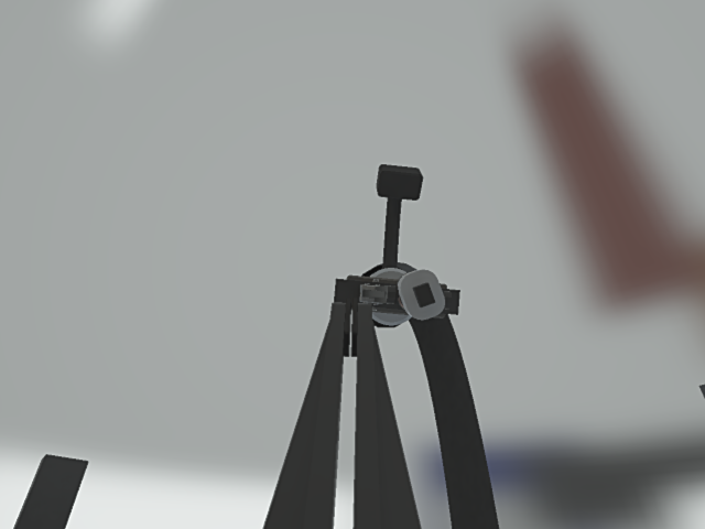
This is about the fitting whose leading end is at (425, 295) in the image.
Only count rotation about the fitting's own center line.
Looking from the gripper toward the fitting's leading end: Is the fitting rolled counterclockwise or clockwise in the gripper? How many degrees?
Clockwise, 25°
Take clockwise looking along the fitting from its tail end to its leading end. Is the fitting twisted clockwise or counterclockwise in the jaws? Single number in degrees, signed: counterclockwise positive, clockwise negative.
-25
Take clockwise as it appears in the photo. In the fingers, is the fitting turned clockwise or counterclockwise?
Counterclockwise
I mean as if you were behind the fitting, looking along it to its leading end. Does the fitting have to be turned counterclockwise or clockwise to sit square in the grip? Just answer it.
Counterclockwise
